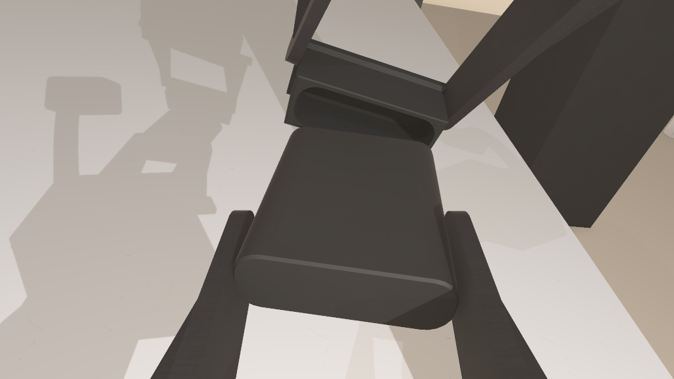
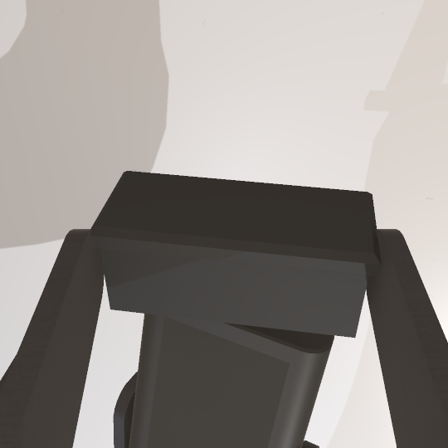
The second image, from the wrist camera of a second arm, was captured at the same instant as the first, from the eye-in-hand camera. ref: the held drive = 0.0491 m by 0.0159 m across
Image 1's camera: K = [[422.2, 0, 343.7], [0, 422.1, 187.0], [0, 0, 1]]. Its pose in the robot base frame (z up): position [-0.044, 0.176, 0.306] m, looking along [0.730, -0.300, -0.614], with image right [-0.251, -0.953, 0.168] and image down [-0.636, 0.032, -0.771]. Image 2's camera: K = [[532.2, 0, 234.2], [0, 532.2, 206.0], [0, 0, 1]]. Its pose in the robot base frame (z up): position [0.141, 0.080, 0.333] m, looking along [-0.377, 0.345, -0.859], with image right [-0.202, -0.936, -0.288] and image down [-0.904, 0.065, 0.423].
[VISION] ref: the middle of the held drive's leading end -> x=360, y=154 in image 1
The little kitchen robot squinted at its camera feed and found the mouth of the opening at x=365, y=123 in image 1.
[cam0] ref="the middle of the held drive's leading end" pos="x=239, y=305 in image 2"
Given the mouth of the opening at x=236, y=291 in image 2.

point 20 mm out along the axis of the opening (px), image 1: x=364, y=162
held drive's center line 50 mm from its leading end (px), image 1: x=348, y=252
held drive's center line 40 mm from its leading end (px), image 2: x=216, y=422
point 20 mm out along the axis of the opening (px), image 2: x=234, y=347
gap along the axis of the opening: 10.4 mm
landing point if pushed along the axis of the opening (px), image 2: x=240, y=275
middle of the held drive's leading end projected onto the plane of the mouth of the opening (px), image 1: x=360, y=134
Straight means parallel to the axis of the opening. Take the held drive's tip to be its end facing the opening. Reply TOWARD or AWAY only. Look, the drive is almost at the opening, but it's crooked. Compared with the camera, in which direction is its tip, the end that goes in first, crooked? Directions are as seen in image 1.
AWAY
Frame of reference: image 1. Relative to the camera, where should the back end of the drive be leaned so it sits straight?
Away from the camera
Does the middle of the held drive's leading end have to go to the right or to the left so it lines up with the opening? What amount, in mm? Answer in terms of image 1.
right, 1.5 mm
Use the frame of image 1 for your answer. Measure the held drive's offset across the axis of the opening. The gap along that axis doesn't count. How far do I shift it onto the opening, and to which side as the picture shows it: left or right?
1.5 mm to the right
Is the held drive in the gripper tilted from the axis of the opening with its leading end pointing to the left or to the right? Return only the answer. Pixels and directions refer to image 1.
right
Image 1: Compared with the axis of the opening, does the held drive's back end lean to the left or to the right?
left
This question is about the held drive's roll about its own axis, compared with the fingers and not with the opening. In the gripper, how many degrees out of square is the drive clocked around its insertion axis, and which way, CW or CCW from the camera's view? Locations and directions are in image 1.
6° CW
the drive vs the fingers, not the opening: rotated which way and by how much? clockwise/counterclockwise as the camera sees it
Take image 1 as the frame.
clockwise, 6°
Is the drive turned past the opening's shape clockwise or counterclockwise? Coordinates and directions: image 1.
counterclockwise
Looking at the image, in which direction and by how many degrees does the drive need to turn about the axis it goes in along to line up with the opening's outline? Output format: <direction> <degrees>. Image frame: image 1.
clockwise 13
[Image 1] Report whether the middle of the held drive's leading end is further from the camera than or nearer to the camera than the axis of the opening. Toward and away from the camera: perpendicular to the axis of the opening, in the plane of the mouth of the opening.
further
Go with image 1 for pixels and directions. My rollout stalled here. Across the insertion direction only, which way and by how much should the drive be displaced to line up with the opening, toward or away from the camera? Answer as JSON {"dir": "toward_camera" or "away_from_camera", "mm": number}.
{"dir": "toward_camera", "mm": 5.2}
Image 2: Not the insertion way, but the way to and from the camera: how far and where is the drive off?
5.3 mm too far from the camera
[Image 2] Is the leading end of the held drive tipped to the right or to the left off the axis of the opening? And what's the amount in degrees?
right, 8°
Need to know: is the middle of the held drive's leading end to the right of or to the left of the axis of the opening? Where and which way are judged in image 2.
right
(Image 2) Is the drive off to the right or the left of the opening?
It's off to the right.
